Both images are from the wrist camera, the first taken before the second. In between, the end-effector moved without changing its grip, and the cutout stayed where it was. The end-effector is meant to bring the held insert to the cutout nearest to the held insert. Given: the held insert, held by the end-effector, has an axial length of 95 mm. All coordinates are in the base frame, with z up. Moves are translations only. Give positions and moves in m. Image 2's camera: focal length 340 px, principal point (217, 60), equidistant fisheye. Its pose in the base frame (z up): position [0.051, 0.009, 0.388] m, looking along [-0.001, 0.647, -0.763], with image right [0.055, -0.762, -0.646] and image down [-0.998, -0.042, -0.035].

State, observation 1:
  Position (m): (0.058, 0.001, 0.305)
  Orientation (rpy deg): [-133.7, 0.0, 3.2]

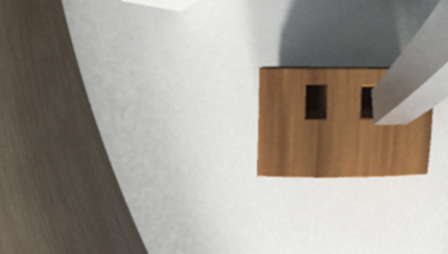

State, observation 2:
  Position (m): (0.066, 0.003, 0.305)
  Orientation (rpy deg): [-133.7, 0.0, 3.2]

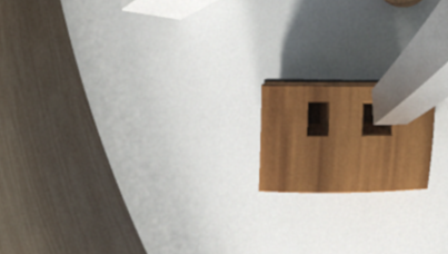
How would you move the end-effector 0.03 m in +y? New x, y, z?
(0.066, 0.033, 0.305)
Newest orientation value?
[-133.7, 0.0, 3.2]
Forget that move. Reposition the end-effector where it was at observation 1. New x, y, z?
(0.058, 0.001, 0.305)
